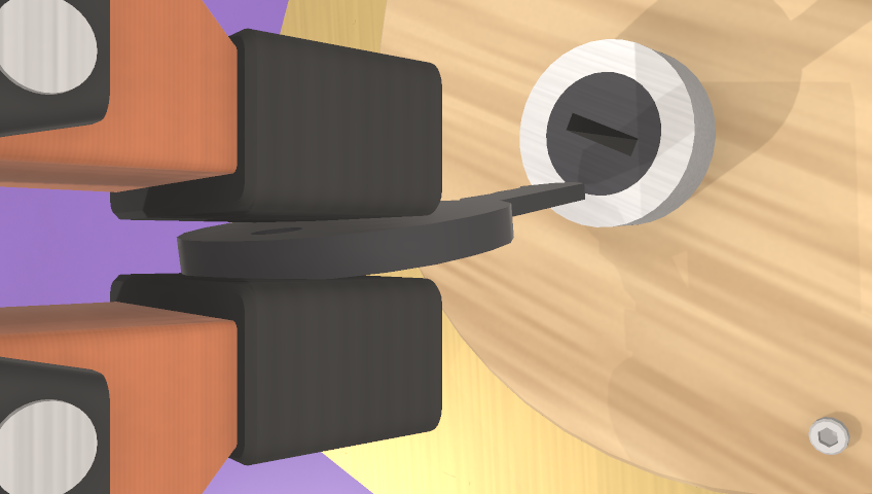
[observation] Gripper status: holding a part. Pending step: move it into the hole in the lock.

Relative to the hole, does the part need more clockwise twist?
Yes.

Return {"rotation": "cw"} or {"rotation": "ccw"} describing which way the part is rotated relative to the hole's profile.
{"rotation": "ccw"}

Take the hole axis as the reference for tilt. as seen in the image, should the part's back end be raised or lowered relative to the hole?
it should be raised.

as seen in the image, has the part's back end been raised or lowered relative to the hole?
it's been lowered.

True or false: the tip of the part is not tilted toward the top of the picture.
False

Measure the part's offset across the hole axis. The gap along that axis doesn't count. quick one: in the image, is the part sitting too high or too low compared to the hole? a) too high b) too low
b

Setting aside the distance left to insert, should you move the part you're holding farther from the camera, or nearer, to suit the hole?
Nearer

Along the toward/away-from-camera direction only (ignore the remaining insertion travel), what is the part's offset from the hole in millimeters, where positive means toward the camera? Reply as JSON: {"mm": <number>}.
{"mm": -3.4}
